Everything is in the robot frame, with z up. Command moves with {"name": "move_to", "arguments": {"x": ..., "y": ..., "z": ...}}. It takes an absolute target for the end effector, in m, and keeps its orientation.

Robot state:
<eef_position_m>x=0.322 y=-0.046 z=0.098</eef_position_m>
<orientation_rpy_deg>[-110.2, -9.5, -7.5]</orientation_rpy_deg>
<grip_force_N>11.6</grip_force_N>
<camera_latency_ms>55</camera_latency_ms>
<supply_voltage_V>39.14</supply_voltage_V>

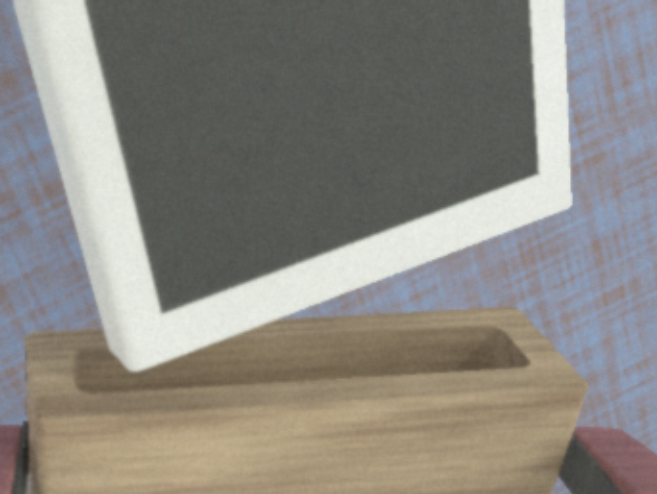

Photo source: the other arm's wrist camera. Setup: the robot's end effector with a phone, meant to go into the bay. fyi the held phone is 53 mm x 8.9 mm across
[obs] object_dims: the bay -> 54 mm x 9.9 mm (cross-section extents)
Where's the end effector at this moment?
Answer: x=0.322 y=-0.046 z=0.098

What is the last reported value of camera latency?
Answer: 55 ms
